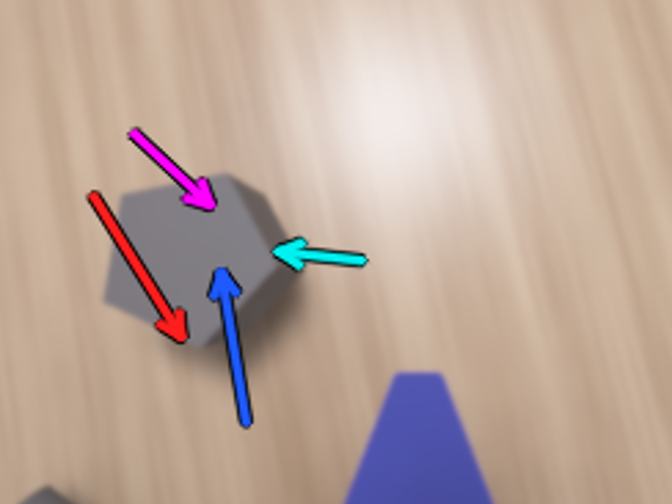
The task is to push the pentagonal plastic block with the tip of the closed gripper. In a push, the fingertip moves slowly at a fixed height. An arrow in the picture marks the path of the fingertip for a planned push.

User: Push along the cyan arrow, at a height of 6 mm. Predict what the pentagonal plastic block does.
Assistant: It slides along with almost no turn.
